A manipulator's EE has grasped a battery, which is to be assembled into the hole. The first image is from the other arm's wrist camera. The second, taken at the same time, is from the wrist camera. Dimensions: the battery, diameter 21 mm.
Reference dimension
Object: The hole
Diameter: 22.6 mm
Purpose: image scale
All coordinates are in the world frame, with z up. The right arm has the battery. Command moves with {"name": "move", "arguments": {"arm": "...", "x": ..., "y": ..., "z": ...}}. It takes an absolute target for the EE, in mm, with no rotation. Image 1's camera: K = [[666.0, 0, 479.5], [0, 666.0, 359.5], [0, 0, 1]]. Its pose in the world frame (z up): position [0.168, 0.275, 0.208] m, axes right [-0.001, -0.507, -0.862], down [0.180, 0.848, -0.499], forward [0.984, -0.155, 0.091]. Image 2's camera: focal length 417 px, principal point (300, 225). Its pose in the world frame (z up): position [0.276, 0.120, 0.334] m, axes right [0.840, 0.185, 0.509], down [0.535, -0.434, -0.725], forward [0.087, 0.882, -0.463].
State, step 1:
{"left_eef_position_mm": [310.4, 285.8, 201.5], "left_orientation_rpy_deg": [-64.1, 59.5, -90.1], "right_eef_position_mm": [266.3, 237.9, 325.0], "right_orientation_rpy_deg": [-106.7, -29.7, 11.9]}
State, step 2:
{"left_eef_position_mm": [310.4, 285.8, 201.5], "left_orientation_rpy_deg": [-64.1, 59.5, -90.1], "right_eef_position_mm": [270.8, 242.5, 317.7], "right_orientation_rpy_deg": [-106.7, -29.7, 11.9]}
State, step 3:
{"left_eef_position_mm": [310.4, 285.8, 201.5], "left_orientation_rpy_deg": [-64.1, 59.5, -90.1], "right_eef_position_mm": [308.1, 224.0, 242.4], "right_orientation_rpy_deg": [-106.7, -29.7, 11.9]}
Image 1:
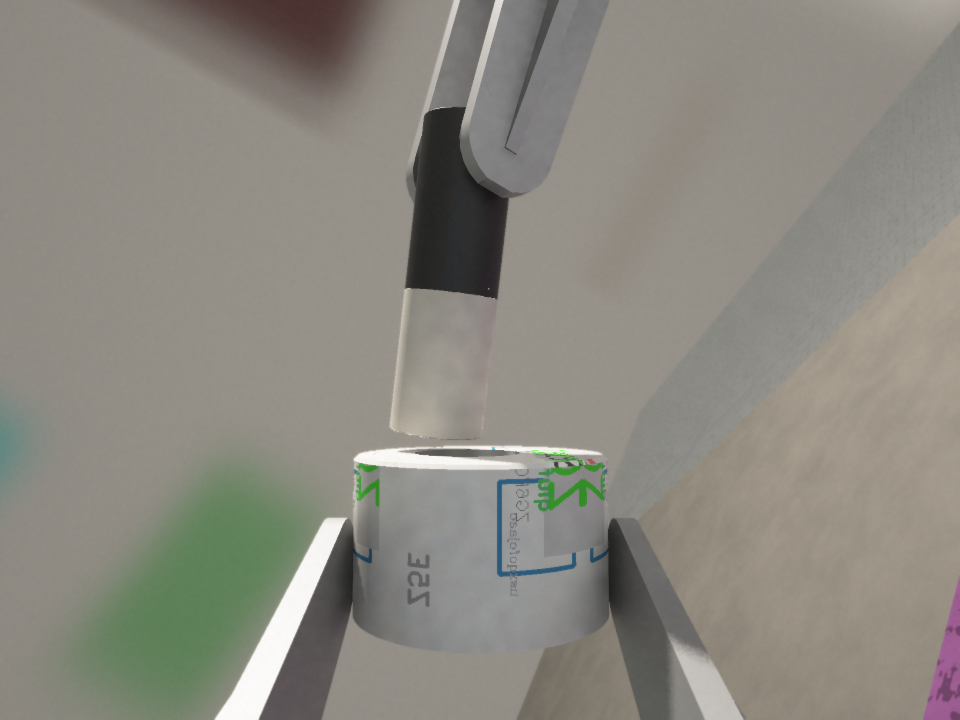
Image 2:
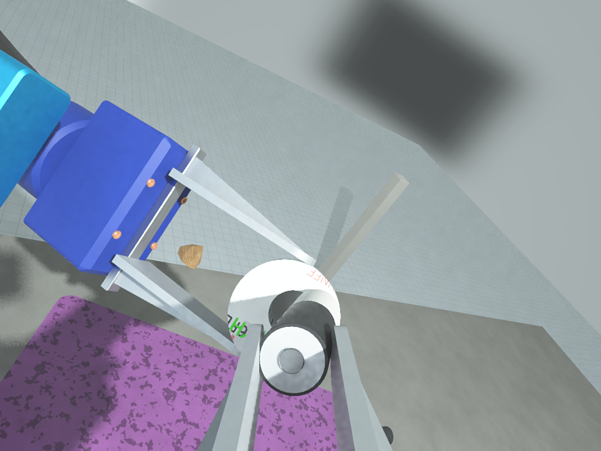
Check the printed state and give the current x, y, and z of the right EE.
[308.1, 224.0, 242.4]
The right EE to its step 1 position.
{"name": "move", "arguments": {"arm": "right", "x": 266.3, "y": 237.9, "z": 325.0}}
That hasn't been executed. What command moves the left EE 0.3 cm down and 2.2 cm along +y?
{"name": "move", "arguments": {"arm": "left", "x": 310.4, "y": 307.8, "z": 198.5}}
